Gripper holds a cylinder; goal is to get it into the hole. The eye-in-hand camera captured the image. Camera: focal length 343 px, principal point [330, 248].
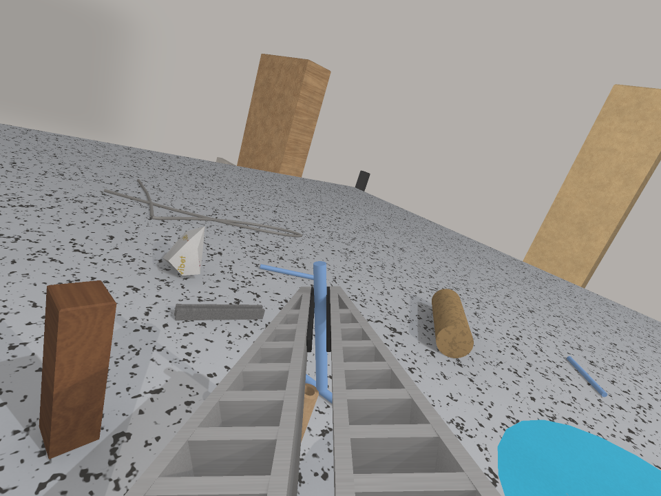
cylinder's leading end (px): [321, 387]
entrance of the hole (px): [308, 391]
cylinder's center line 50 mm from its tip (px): [319, 276]
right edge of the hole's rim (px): [314, 393]
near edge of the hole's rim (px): [307, 395]
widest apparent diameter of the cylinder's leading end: 11 px
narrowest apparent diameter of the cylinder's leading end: 8 px
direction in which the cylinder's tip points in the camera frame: [0.01, 0.95, 0.32]
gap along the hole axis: 1.8 mm
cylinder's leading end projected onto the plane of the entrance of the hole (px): [320, 390]
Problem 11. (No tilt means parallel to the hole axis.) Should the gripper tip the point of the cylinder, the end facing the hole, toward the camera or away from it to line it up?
Toward the camera
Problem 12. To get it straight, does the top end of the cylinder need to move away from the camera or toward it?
Away
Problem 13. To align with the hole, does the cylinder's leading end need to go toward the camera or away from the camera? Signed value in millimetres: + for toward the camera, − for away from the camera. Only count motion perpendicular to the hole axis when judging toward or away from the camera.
2.7
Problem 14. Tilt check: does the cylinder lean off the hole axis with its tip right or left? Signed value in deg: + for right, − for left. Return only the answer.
17.1
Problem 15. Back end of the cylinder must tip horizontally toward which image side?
Right
